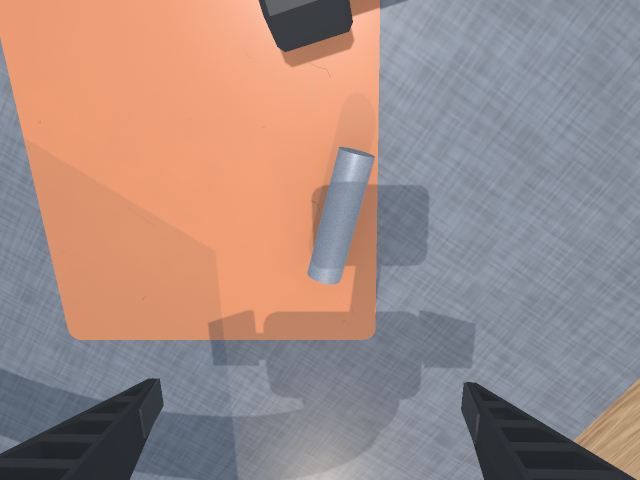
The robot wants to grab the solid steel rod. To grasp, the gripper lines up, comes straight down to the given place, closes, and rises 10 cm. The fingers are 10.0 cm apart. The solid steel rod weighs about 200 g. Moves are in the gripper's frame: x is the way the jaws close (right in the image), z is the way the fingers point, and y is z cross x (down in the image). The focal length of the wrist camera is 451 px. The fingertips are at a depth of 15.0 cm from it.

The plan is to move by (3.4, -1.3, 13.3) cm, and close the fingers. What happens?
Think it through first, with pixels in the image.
Open fingertips: (296, 233) and (464, 233)
Their height above the table: 0.5 cm
Way in: clear.
The fingers overlap it by 1.6 cm from their tips.
Width at the pads: 2.1 cm
Once gripped, the pads press on it head-on.
Weight: about 200 g
Center of mass: (339, 217), 1.2 cm horizontally from the middle of where it's gripped
The pads can hold that.
Answer: It's held firmly, and lifts cleanly.

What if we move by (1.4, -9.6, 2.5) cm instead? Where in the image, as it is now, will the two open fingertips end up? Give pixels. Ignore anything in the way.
(195, 90) and (513, 85)

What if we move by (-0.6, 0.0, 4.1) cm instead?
(183, 330) and (420, 331)
